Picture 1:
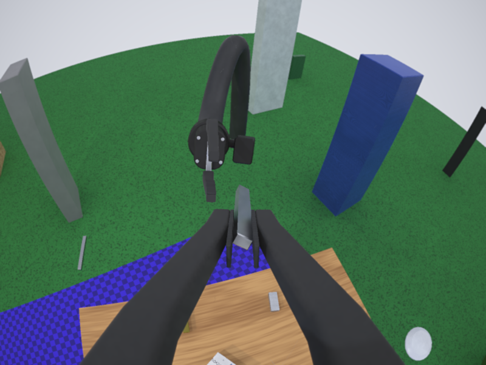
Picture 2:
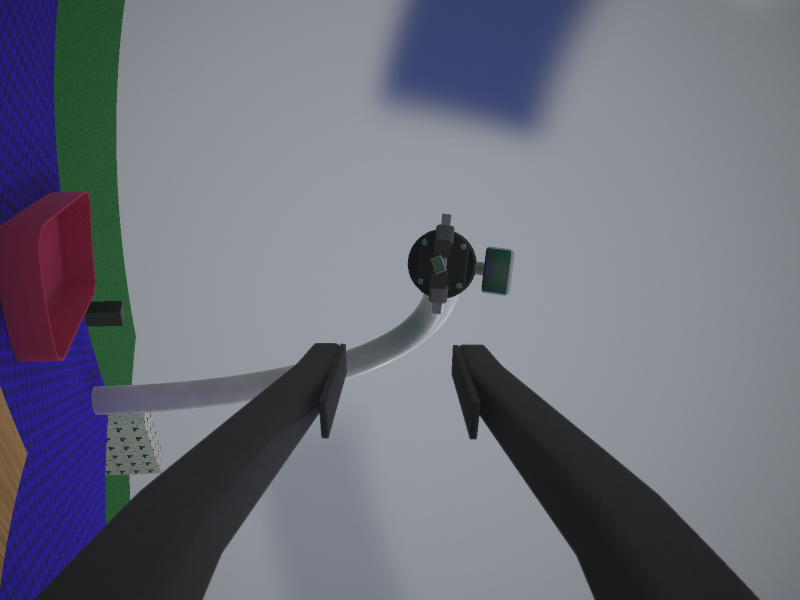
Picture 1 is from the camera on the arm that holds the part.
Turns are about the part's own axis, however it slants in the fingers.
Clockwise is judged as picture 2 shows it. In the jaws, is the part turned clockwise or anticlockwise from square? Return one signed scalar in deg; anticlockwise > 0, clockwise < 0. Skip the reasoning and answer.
+27
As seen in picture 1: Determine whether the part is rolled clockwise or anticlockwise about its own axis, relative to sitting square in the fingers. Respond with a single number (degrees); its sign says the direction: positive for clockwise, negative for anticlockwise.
+27
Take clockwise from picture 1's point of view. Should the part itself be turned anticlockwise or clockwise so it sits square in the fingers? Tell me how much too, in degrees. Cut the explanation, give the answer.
Anticlockwise, 27°
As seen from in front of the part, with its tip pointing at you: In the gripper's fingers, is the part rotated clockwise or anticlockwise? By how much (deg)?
Anticlockwise, 27°
